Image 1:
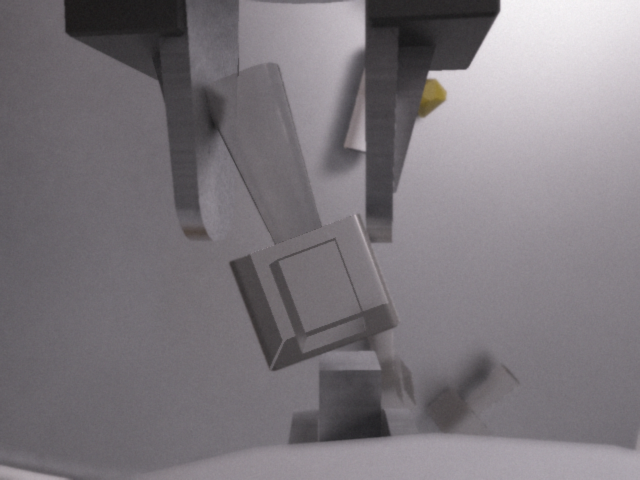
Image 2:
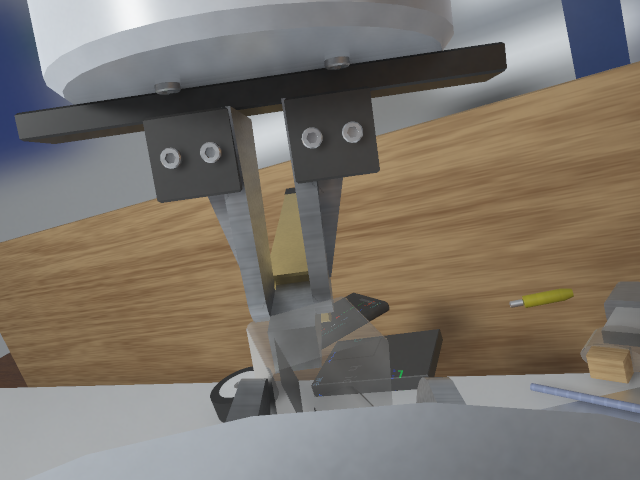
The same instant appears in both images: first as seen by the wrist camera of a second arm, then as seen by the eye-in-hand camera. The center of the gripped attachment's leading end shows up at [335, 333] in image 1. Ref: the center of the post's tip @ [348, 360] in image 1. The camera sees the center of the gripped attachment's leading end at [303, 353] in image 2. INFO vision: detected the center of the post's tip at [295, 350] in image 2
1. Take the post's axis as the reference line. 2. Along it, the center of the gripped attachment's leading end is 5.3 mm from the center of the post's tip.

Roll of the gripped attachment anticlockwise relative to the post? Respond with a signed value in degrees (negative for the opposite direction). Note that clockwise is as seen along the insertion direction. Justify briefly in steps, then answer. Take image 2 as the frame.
Across its leading end, its midline runs from [253, 369] to [350, 338]
Matched to the post, that would run from [253, 370] to [350, 337]
So it's rolled about 2° clockwise
Answer: -2

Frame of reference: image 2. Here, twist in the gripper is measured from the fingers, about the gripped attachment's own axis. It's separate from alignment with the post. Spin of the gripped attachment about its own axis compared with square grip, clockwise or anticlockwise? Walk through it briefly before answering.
Across its leading end, its midline runs from [253, 369] to [350, 338]
Square in the fingers, that would run from [252, 363] to [350, 343]
So it's rolled about 6° anticlockwise
Answer: Anticlockwise

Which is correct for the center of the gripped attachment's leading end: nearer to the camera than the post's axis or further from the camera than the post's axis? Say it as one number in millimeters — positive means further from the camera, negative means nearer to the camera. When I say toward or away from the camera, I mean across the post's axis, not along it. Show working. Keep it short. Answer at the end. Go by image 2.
Image 2: leading end at [303, 353], post at [295, 350]
Image 1: leading end at [335, 333], post at [348, 360]
Let g be the gap along the axis, d the offset away from image 2's camera, and s the offset to the right in image 2
s ≈ 1.8 mm
In image 2 it looks 0.5 mm out along the axis: 0.52 g + 0.85 d - 0.01 s = 0.5
In image 1 it looks 4.3 mm out along the axis: 0.95 g + 0.31 d + 0.05 s = 4.3
Solving: g = 5.3 mm, d = -2.6 mm
Answer: -2.6
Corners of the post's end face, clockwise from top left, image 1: [319, 351], [374, 351], [381, 370], [318, 370]
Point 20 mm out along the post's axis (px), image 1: [348, 245]
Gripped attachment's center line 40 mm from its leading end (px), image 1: [251, 110]
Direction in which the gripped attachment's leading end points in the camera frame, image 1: [0.35, 0.94, 0.02]
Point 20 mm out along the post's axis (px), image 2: [290, 410]
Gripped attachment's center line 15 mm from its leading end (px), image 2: [331, 396]
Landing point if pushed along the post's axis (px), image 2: [304, 339]
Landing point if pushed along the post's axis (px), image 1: [335, 364]

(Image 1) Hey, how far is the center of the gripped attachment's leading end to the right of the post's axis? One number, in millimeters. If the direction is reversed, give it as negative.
-2.2
